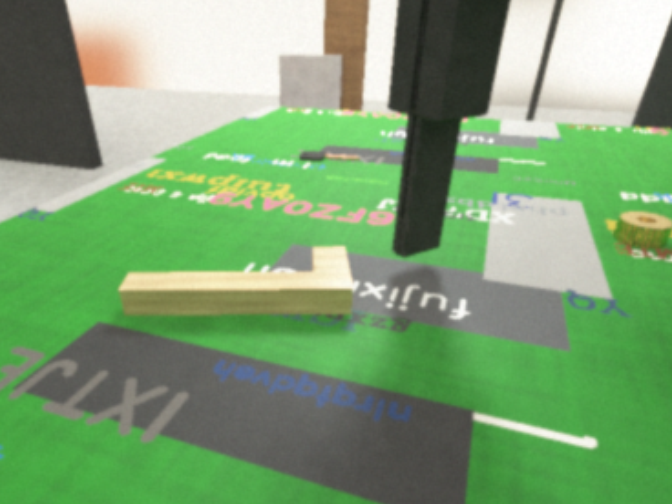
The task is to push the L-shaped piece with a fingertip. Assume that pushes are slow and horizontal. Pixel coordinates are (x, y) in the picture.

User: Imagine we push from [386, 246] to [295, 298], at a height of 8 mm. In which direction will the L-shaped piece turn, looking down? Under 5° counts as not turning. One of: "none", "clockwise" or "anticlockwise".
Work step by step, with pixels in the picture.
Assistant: In the picture, it goes mostly left.
The center of mass is at [258, 288].
The push's line passes below the center of mass.
Pushing left, below the center of mass, turns it clockwise.
Answer: clockwise
